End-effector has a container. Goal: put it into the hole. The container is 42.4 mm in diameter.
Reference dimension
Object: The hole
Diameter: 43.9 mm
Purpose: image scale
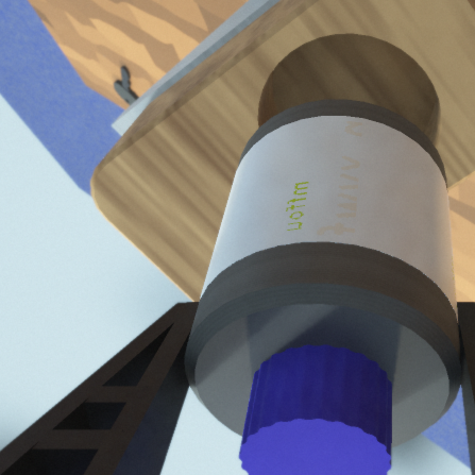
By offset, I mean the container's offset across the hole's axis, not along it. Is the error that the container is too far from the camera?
Yes
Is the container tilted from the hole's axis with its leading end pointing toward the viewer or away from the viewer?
toward
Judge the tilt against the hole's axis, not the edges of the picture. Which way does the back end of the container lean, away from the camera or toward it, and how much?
Away from the camera, 12 degrees.
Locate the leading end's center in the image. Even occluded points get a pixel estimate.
(343, 181)
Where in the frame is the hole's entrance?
(349, 124)
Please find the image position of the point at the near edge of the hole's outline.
(362, 34)
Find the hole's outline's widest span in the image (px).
184 px
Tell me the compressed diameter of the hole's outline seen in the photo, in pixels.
169 px
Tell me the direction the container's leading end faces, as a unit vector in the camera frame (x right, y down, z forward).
[0.01, -0.63, 0.77]
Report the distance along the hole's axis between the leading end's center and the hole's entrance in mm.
28 mm
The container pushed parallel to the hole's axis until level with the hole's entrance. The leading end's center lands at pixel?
(350, 129)
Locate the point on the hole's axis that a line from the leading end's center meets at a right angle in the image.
(342, 175)
